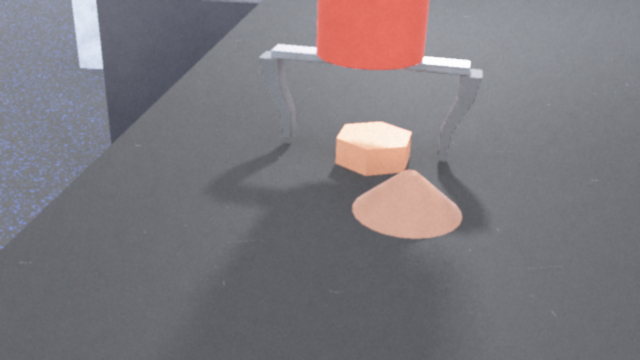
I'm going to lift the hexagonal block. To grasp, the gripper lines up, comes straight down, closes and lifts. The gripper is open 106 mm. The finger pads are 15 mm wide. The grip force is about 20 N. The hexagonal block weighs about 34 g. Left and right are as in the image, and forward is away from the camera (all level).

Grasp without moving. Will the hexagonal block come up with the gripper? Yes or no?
Yes
